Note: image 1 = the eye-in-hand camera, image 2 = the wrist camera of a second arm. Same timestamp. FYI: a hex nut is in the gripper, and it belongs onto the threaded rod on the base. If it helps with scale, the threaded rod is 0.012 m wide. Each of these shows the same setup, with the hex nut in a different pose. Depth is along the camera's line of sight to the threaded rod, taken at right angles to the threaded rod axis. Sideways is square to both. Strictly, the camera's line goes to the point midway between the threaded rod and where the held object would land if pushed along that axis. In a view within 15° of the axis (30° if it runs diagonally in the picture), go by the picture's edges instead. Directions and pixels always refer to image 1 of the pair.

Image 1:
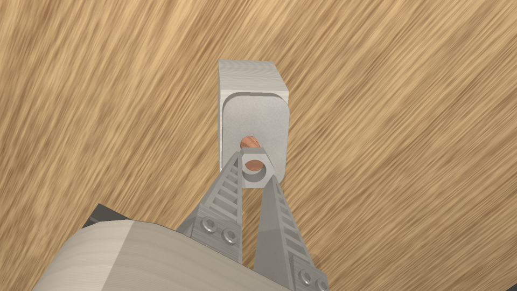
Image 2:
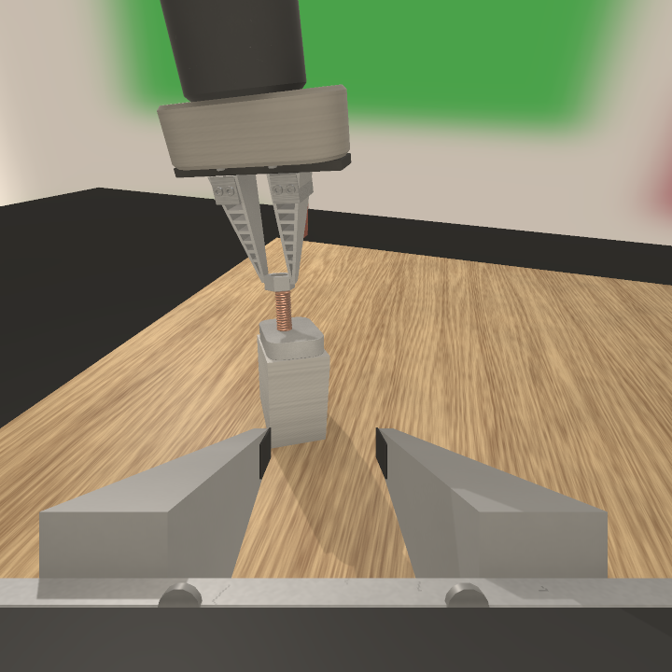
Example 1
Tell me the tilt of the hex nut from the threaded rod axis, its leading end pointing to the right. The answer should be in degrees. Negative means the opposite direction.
0
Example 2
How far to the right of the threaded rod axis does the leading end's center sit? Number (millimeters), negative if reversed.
-2
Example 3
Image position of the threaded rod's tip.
(255, 161)
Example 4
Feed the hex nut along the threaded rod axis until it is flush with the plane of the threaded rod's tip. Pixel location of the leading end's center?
(251, 162)

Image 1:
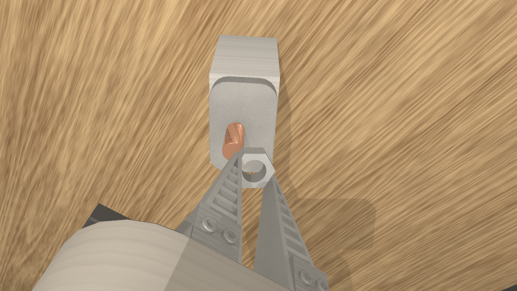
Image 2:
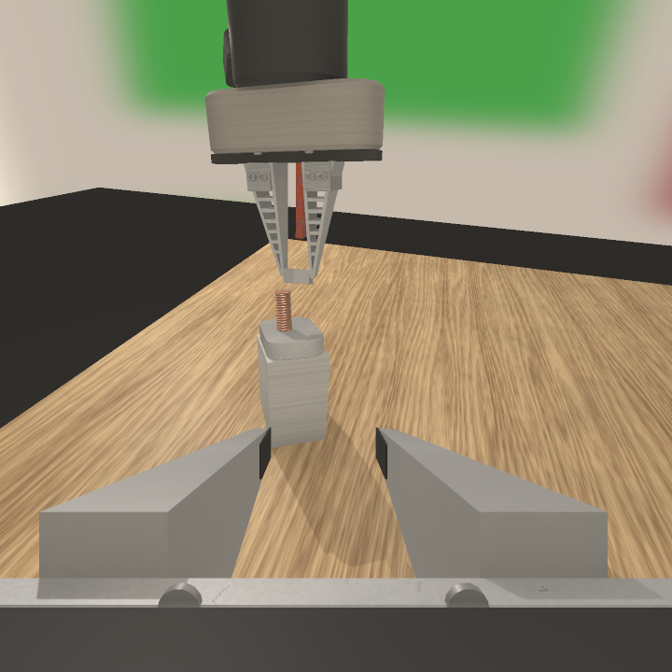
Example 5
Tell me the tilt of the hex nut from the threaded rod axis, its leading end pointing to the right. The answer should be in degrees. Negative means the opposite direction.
-7
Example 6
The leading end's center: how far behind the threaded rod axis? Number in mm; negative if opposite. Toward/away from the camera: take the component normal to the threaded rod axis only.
3
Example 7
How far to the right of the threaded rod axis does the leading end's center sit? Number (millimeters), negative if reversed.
11
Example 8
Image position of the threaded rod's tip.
(232, 152)
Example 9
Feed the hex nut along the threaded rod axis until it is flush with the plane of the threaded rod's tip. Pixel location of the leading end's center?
(252, 158)

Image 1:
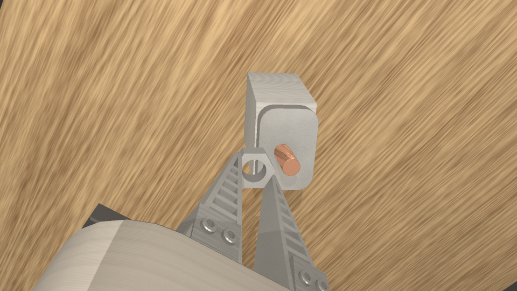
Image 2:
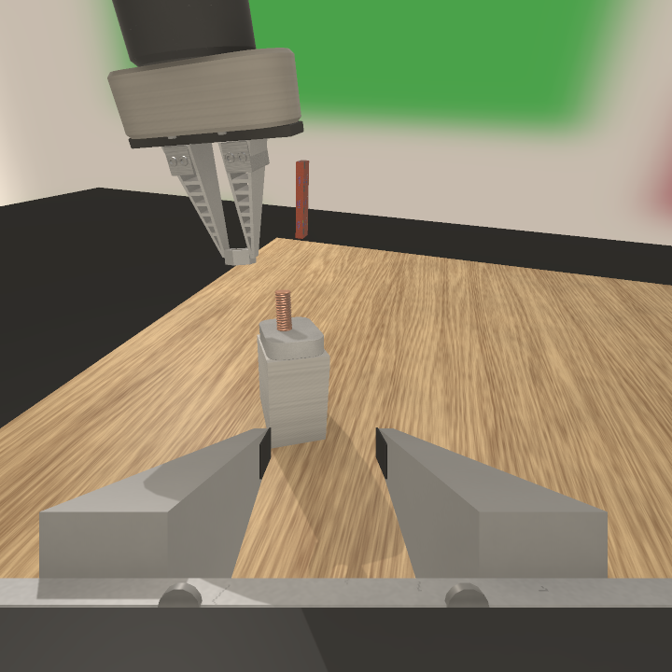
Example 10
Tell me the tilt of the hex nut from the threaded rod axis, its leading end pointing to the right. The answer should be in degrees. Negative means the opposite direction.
0
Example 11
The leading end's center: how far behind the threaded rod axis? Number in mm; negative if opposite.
-22
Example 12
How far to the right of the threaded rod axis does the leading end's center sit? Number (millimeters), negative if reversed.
-20
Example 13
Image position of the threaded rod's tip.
(291, 167)
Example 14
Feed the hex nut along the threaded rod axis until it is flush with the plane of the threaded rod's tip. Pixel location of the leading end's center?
(248, 151)

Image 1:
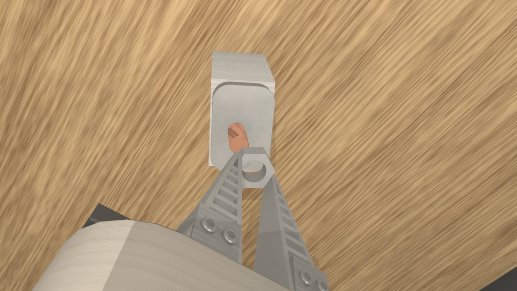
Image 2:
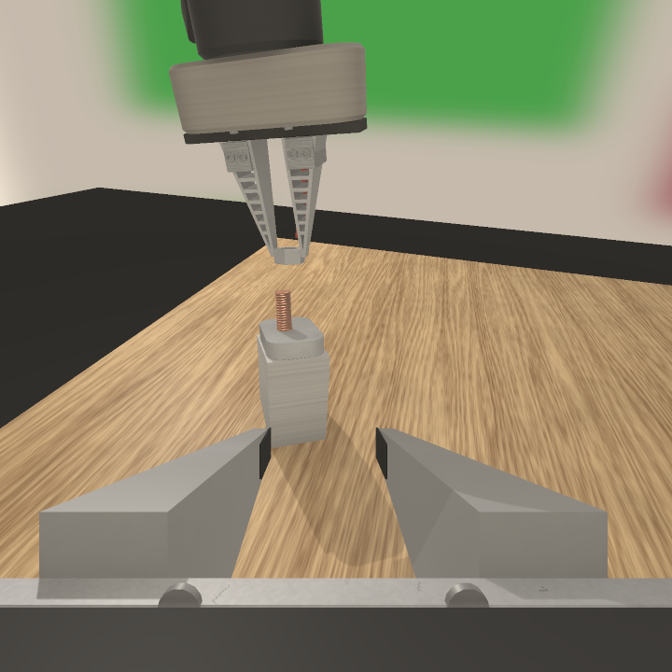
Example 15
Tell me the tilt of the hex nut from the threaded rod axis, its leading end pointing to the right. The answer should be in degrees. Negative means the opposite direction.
0
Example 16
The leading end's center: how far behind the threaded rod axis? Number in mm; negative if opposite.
4
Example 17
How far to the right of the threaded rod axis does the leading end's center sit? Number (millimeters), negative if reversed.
5
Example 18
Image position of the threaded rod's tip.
(239, 145)
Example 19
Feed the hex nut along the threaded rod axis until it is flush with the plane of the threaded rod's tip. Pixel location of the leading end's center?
(248, 149)

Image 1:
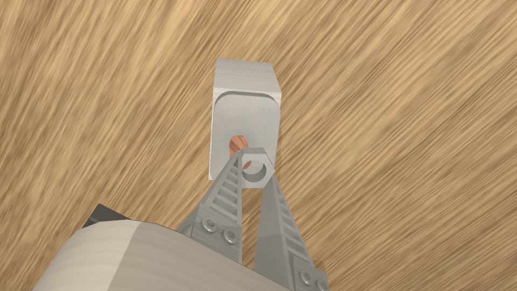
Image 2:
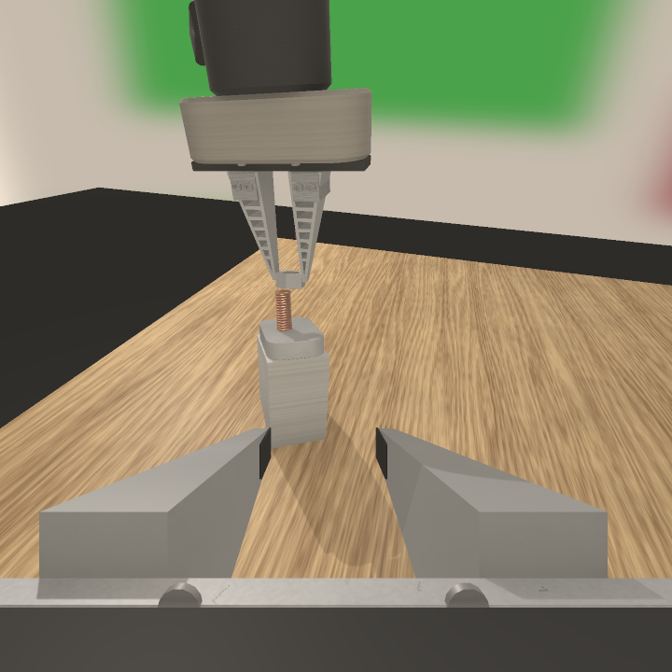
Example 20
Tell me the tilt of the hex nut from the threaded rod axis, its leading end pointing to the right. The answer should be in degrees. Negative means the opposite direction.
-2
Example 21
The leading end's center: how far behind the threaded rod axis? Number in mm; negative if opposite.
2
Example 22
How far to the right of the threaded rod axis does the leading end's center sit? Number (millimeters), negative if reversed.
6
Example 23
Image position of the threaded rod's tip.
(240, 160)
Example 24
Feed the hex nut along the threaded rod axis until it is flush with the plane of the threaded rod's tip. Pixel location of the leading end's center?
(251, 161)
